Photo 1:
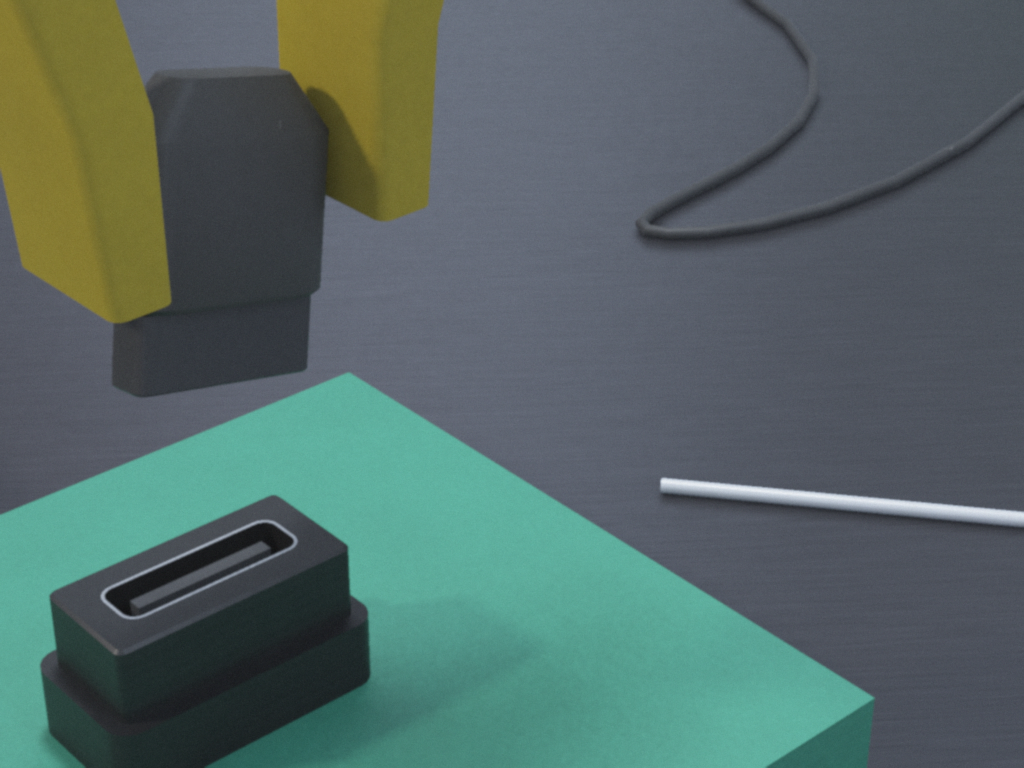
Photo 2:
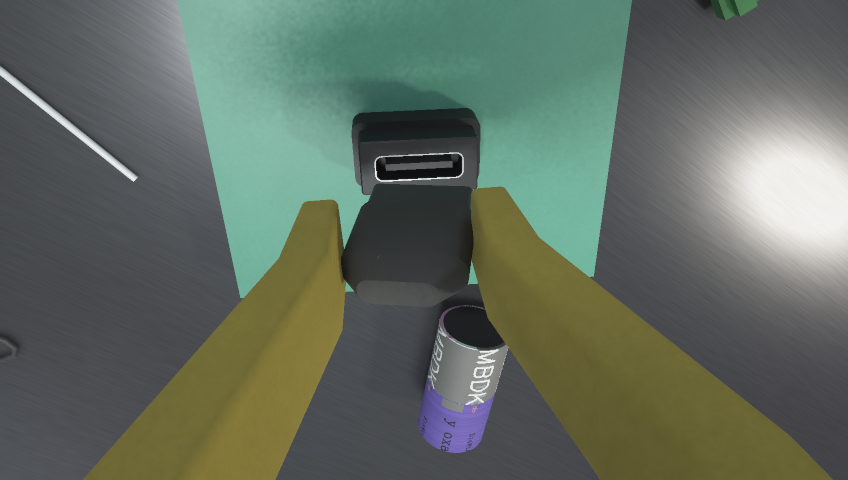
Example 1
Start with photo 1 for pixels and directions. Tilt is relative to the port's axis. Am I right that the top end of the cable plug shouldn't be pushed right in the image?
Yes
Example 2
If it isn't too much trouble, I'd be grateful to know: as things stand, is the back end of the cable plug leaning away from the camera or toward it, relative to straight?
Away
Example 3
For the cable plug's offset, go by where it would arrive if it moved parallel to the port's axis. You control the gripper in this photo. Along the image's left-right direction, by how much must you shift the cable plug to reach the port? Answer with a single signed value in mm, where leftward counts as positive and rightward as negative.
+2.8 mm
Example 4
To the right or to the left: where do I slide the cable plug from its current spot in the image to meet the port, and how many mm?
To the left, 2.8 mm
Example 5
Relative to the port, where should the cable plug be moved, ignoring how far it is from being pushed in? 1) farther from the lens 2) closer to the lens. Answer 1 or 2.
1
